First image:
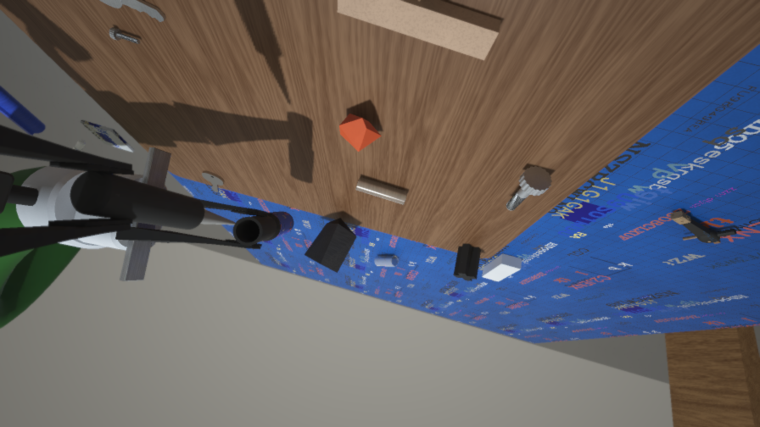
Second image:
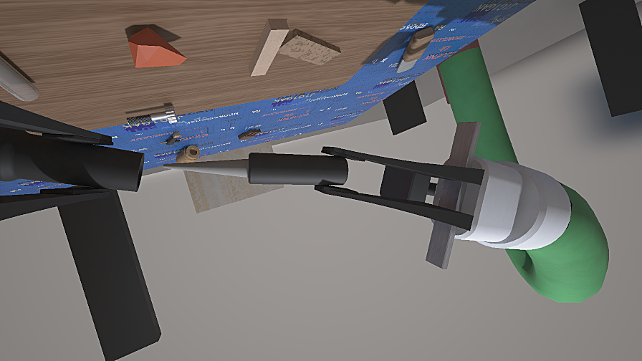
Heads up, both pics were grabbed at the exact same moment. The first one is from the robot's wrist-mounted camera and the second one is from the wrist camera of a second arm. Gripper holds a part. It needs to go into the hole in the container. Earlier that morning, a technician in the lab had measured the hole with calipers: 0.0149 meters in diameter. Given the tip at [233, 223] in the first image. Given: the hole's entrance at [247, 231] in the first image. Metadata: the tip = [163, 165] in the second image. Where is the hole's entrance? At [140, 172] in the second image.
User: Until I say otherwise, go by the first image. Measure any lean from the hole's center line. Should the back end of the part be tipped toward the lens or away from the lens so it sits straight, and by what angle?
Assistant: Toward the lens, 9.7°

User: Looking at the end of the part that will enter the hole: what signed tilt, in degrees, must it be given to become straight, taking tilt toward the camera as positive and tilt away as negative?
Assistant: -9.7°

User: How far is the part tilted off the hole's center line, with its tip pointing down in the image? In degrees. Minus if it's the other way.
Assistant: 12.1

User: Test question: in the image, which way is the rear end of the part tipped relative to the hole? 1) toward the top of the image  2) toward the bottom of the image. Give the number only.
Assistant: 1

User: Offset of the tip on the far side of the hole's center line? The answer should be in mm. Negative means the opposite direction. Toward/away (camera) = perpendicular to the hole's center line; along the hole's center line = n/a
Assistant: 4.2

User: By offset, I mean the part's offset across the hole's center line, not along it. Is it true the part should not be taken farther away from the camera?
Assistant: Yes
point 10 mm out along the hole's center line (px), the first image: [242, 232]
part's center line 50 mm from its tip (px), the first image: [173, 210]
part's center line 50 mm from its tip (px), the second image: [272, 168]
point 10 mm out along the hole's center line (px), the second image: [164, 175]
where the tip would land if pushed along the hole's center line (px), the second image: [140, 162]
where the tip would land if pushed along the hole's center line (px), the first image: [239, 222]

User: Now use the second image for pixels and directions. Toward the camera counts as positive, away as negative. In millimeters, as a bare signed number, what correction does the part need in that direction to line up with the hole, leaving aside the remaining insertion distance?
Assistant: -6.1

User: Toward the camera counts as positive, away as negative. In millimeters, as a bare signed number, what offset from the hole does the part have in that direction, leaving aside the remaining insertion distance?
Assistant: 6.1

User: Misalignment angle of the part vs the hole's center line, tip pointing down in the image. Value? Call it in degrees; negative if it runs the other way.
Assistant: 8.0
